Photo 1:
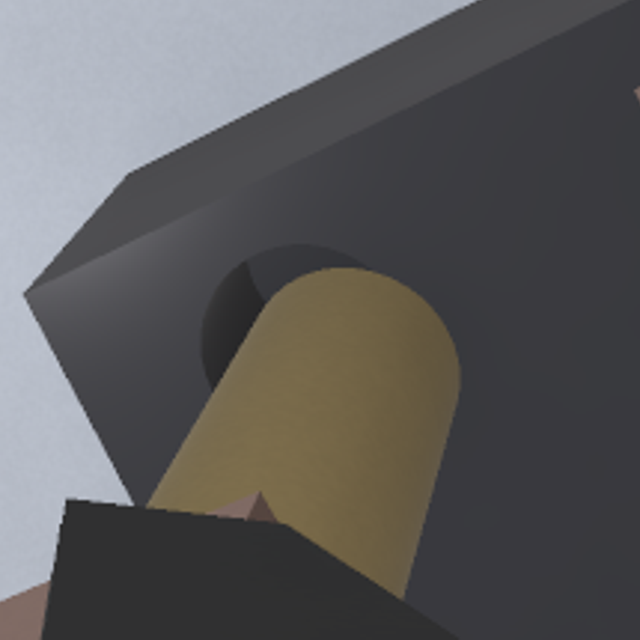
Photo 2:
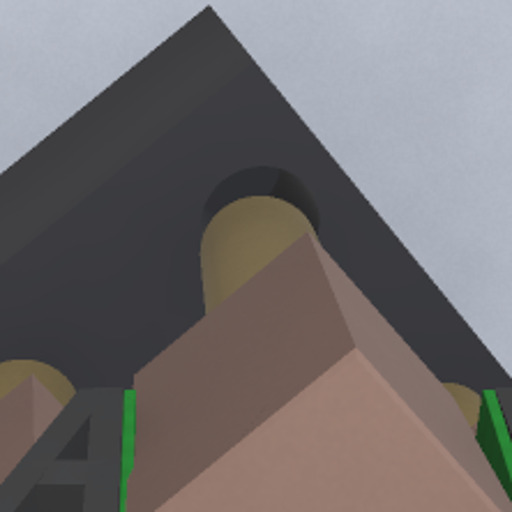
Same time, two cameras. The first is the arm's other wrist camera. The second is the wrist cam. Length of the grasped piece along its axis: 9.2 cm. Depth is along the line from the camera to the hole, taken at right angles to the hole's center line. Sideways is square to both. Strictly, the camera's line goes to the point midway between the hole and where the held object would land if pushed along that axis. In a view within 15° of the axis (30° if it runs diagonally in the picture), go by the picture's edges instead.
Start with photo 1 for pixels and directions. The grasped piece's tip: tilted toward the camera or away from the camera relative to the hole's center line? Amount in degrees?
Toward, 6 degrees
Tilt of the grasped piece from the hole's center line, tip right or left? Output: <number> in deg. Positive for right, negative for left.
5
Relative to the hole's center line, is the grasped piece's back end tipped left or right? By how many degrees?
Left, 5 degrees
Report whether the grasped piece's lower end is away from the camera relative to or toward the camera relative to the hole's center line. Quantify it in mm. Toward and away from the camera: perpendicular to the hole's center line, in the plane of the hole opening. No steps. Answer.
Away, 0.1 mm
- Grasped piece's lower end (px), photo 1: [352, 368]
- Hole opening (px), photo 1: [305, 348]
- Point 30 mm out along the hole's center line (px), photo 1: [264, 487]
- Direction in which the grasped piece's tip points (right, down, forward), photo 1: [0.29, -0.19, 0.94]
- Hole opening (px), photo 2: [260, 223]
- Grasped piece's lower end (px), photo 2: [259, 253]
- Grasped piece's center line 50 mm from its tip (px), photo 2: [290, 372]
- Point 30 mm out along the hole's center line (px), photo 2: [300, 300]
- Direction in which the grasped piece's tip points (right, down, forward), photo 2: [0.00, -0.15, 0.99]
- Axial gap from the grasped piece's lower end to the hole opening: 1.4 mm
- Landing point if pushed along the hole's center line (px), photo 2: [257, 250]
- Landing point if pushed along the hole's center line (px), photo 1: [353, 363]
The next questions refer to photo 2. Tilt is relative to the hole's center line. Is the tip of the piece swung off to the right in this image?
Yes.
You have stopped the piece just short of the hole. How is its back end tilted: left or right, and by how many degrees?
Left, 3°
